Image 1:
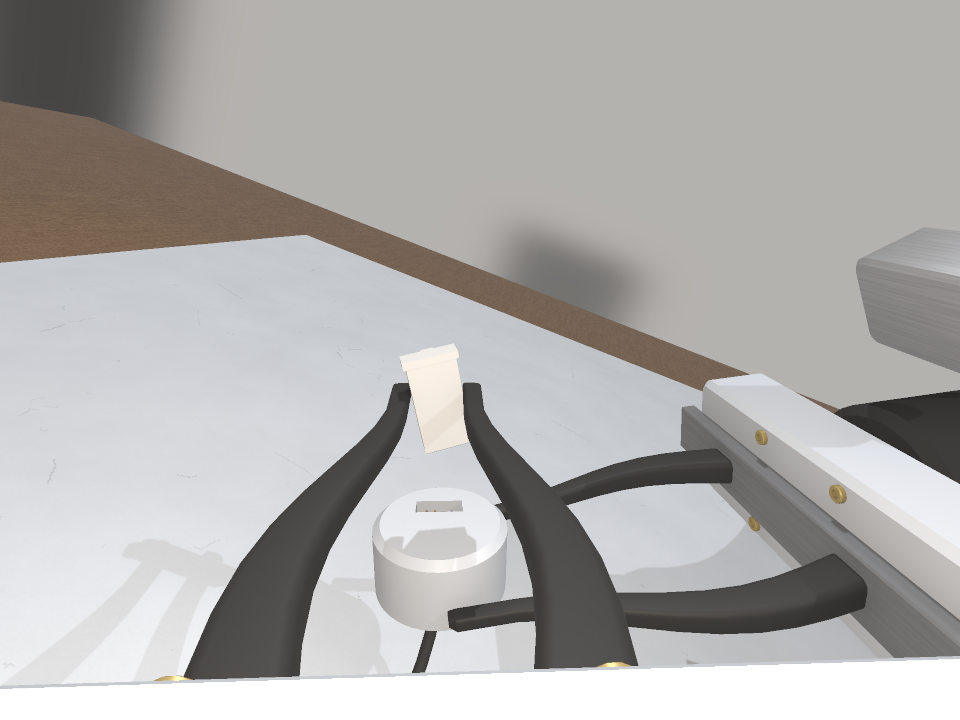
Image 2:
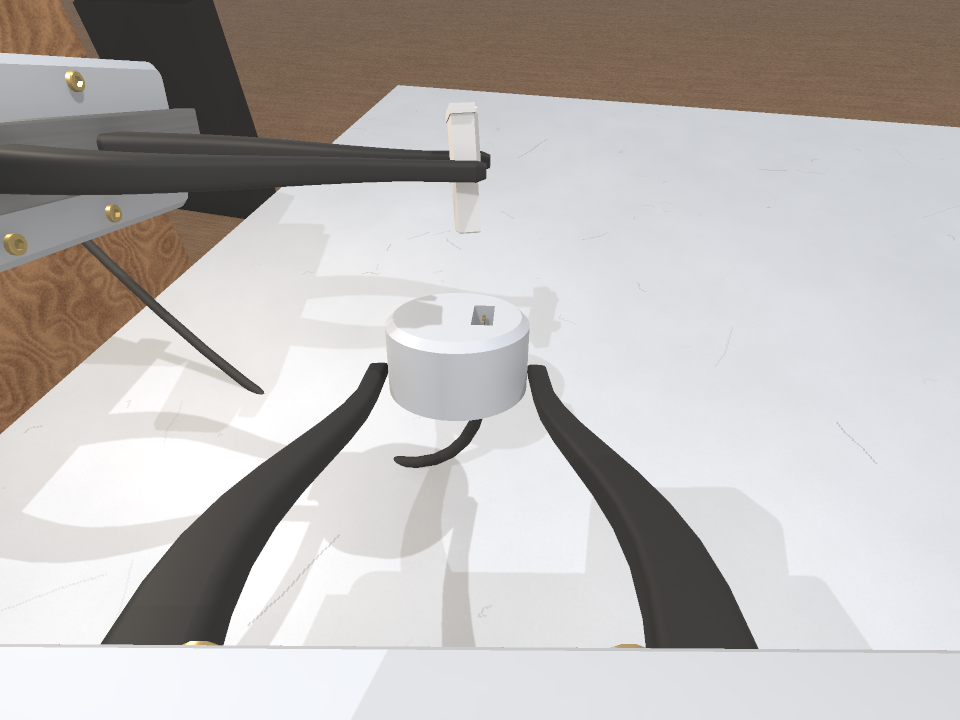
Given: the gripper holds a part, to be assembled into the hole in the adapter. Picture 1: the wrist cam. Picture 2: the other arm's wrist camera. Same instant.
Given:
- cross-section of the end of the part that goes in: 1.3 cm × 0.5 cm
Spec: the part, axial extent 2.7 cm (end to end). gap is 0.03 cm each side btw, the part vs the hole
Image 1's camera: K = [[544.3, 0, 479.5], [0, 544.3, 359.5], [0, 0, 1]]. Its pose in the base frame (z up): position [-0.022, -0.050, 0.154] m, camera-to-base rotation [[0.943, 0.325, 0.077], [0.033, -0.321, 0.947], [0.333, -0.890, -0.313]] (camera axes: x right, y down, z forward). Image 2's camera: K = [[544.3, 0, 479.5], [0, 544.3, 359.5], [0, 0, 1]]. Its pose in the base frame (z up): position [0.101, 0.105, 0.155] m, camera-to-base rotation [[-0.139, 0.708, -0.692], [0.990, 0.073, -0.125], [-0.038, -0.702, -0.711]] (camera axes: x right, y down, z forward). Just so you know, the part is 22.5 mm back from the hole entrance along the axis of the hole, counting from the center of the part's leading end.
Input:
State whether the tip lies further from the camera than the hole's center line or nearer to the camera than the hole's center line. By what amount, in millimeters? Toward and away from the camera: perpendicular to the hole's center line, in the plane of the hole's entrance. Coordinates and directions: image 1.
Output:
nearer, 3.9 mm
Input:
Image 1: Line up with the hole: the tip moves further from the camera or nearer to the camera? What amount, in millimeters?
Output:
further, 3.9 mm
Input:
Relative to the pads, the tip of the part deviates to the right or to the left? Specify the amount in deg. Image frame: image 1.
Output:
right, 10°
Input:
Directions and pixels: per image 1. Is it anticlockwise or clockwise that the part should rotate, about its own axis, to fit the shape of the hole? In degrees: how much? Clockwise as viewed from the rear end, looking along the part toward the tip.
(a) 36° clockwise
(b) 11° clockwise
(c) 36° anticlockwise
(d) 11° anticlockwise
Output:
b
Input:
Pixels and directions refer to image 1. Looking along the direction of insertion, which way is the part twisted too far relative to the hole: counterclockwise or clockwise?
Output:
counterclockwise
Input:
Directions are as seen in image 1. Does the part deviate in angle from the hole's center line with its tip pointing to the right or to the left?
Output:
right
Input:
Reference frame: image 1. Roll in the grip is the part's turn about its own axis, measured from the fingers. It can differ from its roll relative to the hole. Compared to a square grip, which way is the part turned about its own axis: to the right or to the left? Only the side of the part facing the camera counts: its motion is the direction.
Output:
right
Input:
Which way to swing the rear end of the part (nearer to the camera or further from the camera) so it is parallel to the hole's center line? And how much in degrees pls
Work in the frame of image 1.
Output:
further, 5°
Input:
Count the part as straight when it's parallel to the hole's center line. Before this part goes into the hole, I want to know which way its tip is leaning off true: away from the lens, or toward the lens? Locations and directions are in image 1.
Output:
Away from the lens
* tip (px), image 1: (447, 443)
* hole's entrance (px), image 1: (439, 506)
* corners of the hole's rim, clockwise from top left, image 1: (416, 501), (462, 500), (462, 511), (415, 512)
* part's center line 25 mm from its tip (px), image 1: (430, 362)
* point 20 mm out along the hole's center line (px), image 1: (438, 445)
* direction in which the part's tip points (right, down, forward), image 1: [0.16, 0.90, 0.40]
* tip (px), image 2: (467, 231)
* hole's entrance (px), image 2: (483, 315)
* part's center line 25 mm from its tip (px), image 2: (460, 119)
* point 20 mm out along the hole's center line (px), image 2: (484, 239)
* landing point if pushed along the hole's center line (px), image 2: (467, 318)
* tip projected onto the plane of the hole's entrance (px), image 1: (448, 513)
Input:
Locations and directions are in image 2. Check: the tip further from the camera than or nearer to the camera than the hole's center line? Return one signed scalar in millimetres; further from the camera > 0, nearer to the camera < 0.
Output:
-2.4
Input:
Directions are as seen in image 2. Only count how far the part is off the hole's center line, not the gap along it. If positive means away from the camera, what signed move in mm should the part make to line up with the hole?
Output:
+2.4 mm
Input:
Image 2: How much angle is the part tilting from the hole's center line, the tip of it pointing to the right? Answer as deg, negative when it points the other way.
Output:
4
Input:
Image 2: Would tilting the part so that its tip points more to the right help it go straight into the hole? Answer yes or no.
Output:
no
